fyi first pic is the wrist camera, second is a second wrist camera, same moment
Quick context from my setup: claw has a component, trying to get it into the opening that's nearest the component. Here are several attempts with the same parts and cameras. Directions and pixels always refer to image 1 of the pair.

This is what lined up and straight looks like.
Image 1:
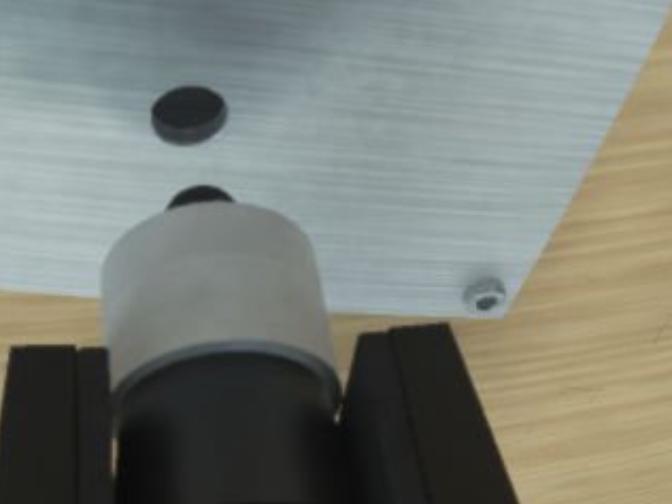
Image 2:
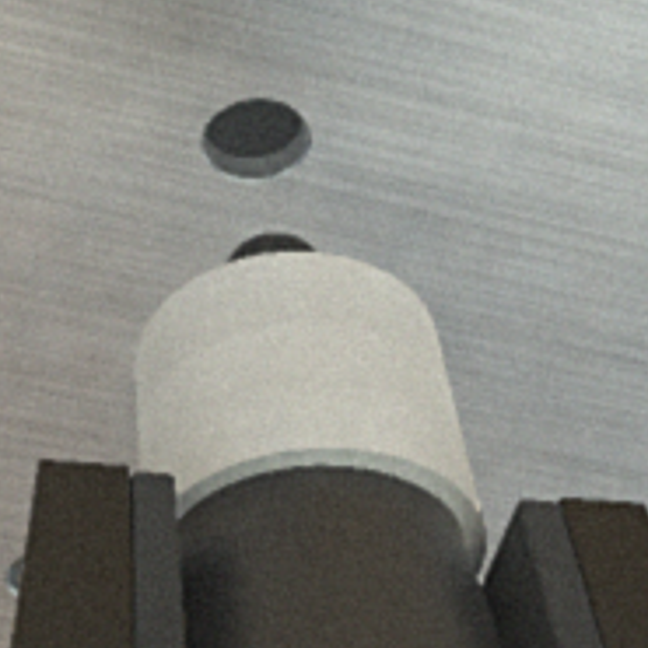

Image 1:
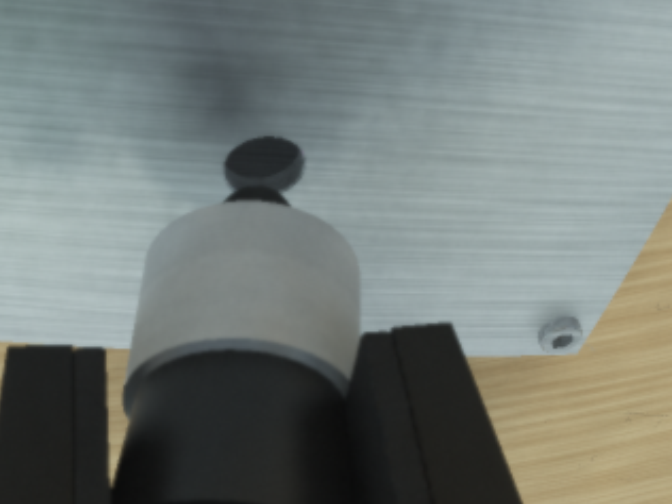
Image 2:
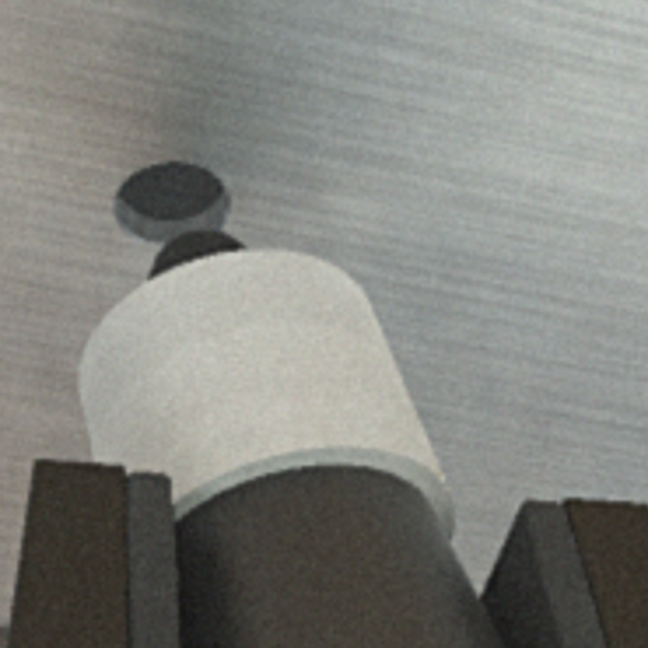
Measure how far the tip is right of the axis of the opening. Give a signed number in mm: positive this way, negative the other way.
-1
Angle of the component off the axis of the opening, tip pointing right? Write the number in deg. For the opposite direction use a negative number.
10
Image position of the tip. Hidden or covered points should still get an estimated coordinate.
(256, 208)
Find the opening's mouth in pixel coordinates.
(264, 168)
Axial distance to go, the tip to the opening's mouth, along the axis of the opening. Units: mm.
6 mm

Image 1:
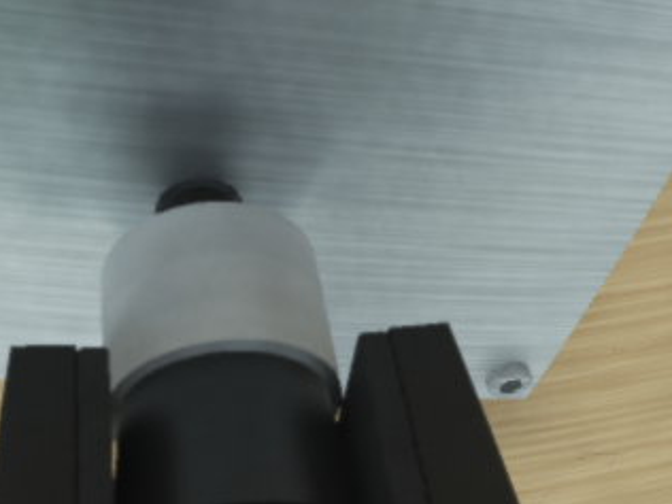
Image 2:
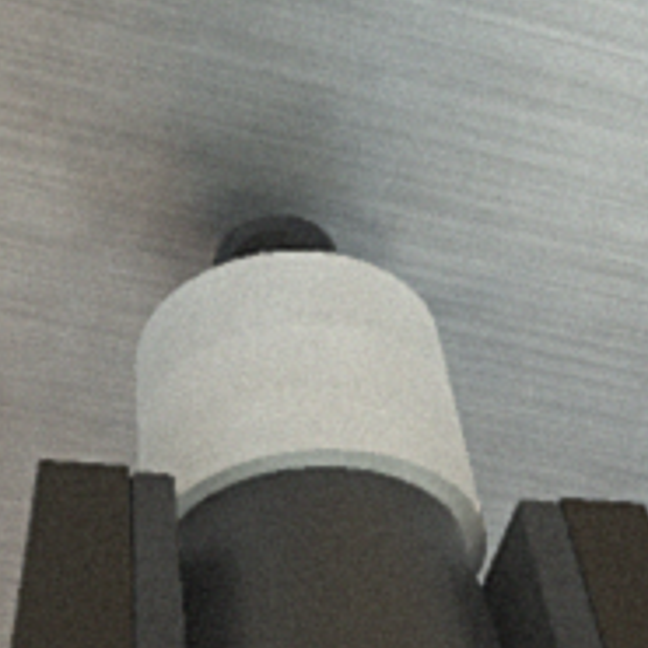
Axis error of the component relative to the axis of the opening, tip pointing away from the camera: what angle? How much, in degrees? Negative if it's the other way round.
0
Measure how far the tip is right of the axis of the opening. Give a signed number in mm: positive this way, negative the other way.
0
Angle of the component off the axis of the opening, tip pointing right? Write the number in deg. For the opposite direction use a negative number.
0
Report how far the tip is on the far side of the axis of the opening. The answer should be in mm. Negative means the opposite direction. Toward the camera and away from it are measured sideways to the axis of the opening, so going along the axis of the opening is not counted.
0
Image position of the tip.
(200, 209)
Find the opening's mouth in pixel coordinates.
(198, 209)
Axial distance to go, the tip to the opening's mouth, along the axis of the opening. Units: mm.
0 mm

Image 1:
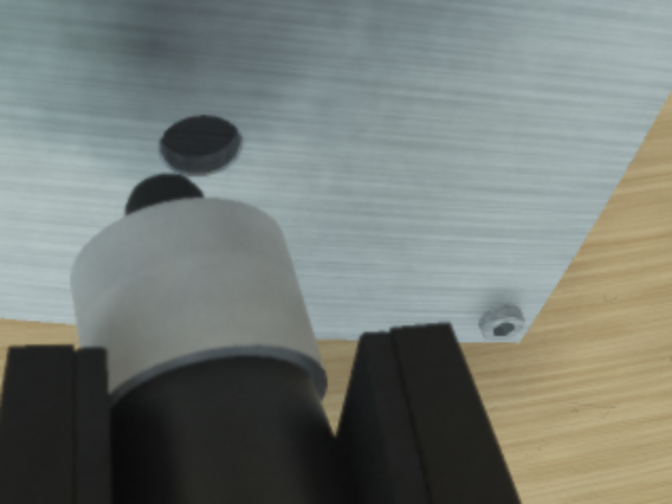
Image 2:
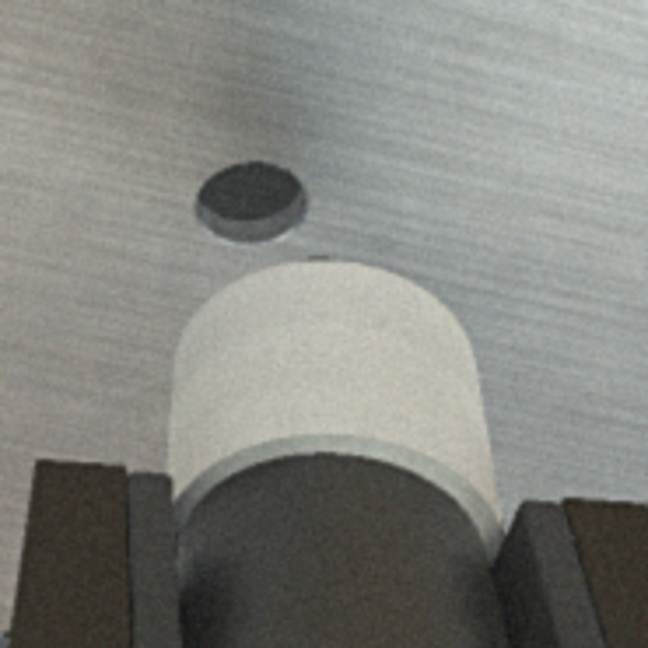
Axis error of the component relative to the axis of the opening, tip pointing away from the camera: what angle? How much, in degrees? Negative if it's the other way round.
-5
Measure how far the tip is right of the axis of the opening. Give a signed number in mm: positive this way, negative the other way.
-4
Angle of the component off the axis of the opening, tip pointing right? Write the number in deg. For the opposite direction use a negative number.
-6
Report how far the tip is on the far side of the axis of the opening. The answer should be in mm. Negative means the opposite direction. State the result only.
-1
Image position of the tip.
(162, 194)
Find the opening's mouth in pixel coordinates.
(200, 146)
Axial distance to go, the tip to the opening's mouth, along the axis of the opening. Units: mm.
8 mm
